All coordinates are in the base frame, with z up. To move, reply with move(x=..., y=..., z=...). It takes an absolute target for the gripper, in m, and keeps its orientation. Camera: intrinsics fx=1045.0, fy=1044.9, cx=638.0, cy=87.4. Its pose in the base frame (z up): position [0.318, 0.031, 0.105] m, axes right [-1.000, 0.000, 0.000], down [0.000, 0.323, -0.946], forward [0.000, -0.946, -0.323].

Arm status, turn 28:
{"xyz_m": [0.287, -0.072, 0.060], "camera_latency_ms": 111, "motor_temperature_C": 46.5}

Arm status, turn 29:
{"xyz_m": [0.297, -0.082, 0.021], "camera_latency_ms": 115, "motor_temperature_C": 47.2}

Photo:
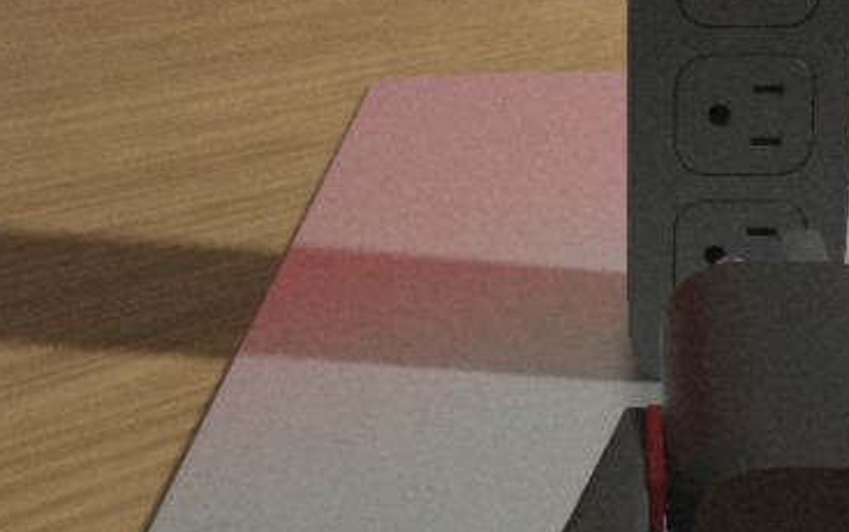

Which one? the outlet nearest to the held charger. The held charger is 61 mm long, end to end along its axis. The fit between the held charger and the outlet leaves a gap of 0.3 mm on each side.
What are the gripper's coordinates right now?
[0.297, -0.082, 0.021]
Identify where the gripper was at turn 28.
[0.287, -0.072, 0.060]
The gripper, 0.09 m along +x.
move(x=0.387, y=-0.082, z=0.021)
